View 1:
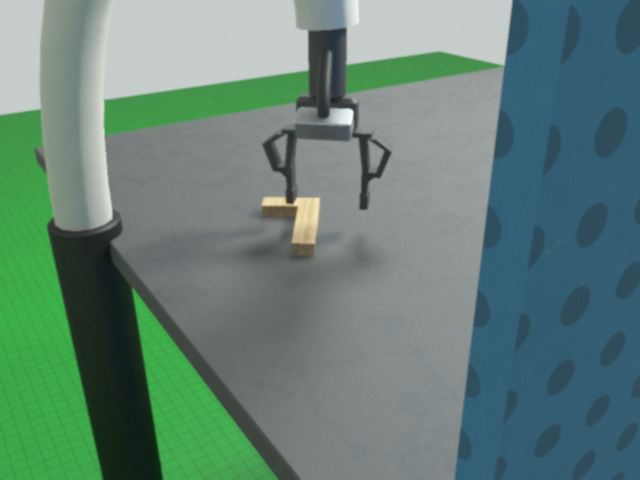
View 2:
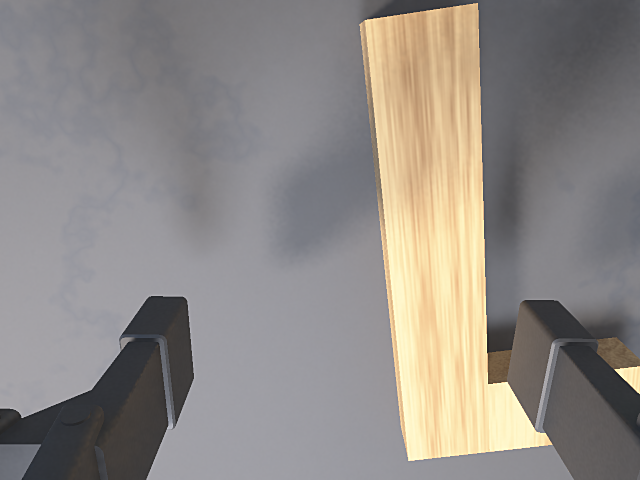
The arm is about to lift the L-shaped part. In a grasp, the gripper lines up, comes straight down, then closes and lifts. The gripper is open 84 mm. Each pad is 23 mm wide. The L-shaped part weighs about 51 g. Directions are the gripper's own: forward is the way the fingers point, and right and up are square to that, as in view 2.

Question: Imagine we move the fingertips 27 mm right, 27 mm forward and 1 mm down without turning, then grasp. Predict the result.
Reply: It's held firmly, and lifts cleanly.
